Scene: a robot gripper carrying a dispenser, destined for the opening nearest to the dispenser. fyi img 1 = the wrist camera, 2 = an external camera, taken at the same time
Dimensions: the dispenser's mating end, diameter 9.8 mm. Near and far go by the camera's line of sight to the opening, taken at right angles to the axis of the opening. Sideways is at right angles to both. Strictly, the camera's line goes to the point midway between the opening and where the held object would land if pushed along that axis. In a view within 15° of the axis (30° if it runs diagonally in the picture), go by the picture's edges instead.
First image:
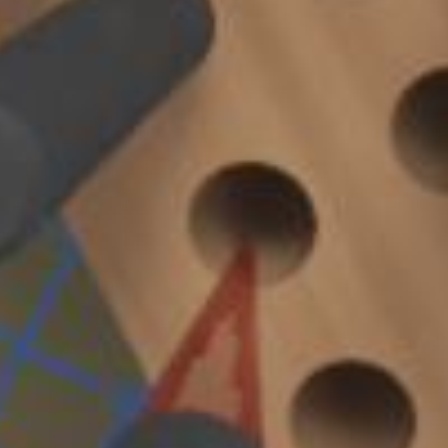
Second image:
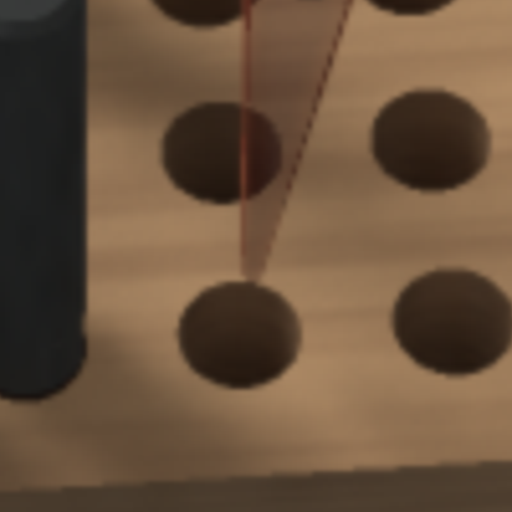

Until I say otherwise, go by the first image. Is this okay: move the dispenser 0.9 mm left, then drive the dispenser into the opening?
Not yet. Swing the dispenser's back end 5° left, pivoting on its leading end. Then make that move, and guide it straight in.
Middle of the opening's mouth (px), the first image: (252, 224)
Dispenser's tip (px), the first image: (244, 260)
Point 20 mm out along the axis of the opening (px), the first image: (212, 289)
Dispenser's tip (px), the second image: (251, 272)
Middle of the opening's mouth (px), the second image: (239, 334)
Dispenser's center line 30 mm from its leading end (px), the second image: (285, 70)
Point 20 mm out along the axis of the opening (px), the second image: (246, 219)
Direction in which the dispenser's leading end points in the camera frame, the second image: [-0.06, 0.55, 0.83]
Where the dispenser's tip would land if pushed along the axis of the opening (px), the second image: (247, 328)
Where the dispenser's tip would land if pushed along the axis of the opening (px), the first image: (262, 229)
